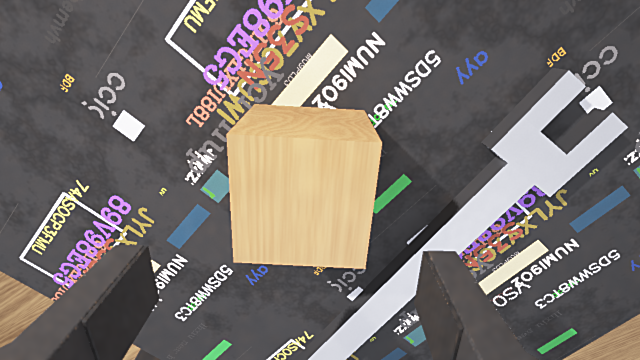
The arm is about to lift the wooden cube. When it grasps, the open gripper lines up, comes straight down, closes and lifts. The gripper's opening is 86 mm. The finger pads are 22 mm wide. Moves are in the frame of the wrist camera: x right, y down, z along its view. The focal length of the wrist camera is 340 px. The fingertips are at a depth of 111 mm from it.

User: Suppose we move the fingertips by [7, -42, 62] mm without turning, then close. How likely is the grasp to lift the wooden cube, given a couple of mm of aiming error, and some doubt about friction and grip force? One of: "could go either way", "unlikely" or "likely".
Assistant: likely
